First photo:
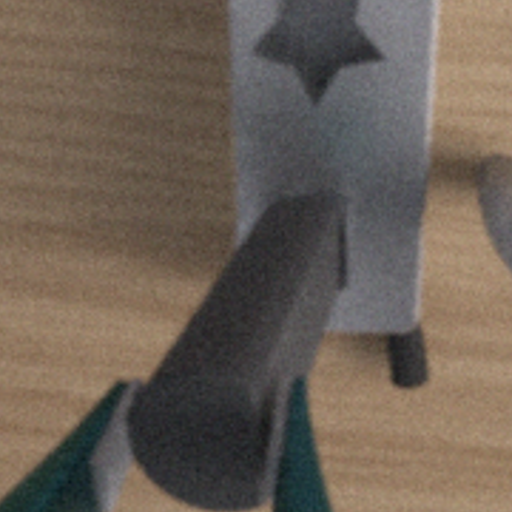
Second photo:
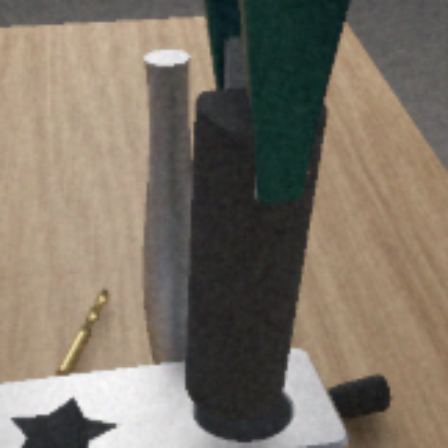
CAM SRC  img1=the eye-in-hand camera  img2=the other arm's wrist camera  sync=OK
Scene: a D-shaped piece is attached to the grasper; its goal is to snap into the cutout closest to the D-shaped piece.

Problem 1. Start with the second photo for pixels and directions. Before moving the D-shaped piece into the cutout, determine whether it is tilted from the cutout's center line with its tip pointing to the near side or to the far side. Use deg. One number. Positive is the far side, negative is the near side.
+7
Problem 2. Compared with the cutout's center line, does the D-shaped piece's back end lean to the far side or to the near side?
Near side
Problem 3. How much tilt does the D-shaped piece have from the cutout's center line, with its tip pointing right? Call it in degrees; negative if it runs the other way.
-3
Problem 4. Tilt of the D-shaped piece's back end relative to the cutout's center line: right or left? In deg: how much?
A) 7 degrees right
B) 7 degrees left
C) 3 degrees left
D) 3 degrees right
D
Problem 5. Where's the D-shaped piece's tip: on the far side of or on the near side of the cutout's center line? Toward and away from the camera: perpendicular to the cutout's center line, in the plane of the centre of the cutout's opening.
Near side
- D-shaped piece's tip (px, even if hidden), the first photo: (307, 245)
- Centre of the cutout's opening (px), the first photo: (315, 243)
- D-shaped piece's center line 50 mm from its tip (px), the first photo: (272, 319)
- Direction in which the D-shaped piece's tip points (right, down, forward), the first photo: [0.11, -0.40, 0.91]
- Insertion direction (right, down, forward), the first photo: [-0.03, -0.39, 0.92]
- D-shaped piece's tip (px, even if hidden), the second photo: (234, 386)
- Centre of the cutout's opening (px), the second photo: (243, 409)
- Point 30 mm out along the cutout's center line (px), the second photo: (245, 340)
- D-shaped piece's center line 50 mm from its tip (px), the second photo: (245, 271)
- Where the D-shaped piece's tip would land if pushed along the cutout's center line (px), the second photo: (233, 414)
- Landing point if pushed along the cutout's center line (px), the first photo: (308, 232)
